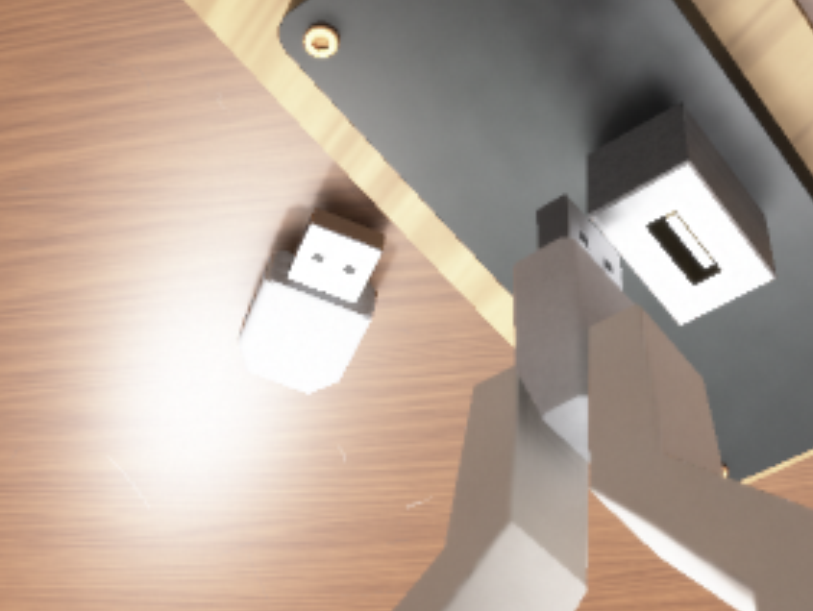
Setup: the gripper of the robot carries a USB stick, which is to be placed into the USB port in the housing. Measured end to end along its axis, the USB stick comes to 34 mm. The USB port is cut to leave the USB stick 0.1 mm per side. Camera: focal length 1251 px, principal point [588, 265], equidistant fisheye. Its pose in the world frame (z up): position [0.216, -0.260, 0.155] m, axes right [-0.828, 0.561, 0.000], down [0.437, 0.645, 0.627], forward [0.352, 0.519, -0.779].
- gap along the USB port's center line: 3.5 mm
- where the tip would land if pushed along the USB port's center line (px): [578, 214]
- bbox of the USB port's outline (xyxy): [643, 208, 724, 287]
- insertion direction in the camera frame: [0.00, -0.63, 0.78]
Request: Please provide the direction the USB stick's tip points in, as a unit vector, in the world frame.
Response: [0.04, -0.05, -1.00]
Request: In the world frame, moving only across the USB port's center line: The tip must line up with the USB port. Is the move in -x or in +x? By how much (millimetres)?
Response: 8.3 mm -x
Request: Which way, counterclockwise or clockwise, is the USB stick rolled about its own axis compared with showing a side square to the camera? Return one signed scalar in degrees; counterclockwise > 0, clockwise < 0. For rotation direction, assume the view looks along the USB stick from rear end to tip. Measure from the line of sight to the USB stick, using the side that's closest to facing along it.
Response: 31
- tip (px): [578, 231]
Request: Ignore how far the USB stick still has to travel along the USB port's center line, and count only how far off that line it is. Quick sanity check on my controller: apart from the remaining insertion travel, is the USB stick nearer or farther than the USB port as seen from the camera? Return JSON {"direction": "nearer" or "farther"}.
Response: {"direction": "nearer"}
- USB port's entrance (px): [684, 248]
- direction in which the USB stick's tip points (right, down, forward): [-0.06, -0.64, 0.76]
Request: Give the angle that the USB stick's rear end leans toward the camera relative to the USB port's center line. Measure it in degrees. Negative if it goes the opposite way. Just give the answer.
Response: -2
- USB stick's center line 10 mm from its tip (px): [582, 284]
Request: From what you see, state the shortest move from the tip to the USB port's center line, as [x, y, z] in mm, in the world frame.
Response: [-8.3, 12.2, 0.0]
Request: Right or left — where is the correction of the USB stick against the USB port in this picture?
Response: Right
